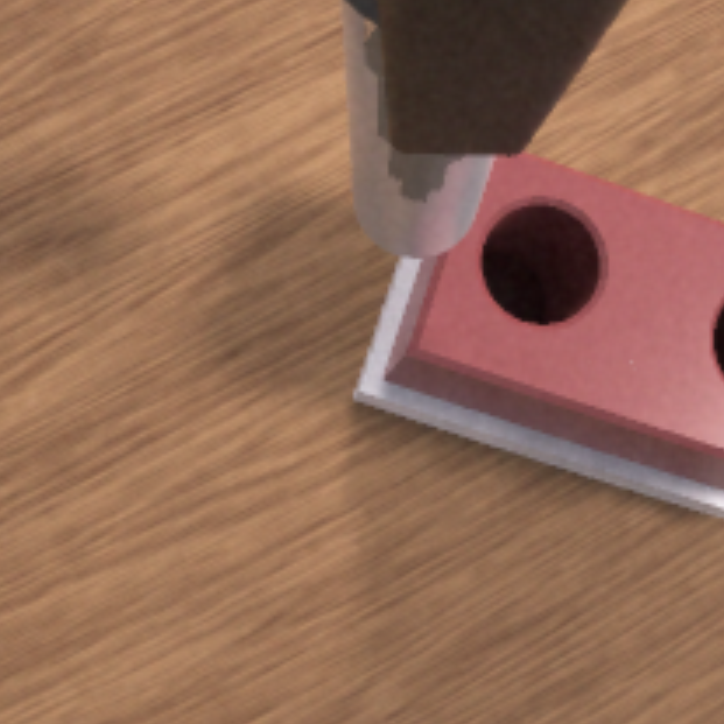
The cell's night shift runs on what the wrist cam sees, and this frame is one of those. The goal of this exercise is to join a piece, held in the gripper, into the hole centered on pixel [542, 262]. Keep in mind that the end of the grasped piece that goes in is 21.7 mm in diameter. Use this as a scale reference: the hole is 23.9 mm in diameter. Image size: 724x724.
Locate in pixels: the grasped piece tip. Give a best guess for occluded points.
(415, 198)

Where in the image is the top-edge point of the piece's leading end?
(414, 144)

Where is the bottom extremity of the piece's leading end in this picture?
(415, 253)

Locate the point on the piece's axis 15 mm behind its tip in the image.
(418, 174)

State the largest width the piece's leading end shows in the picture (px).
112

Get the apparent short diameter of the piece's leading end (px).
108

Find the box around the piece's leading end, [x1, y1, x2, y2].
[359, 144, 471, 253]

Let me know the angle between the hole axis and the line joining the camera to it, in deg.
17

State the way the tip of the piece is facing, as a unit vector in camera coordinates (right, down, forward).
[0.00, 0.23, 0.97]

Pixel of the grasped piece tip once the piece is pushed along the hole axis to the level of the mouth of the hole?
(400, 228)

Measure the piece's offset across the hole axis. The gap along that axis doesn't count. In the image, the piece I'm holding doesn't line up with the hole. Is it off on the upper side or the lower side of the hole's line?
upper

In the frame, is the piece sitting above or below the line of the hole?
Above

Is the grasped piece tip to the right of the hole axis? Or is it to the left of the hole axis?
Left

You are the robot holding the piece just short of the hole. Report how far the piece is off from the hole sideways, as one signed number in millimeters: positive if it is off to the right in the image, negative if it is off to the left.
-27.7 mm

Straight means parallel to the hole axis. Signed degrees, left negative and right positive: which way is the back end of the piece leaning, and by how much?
-5°

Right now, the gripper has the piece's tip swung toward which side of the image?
Right
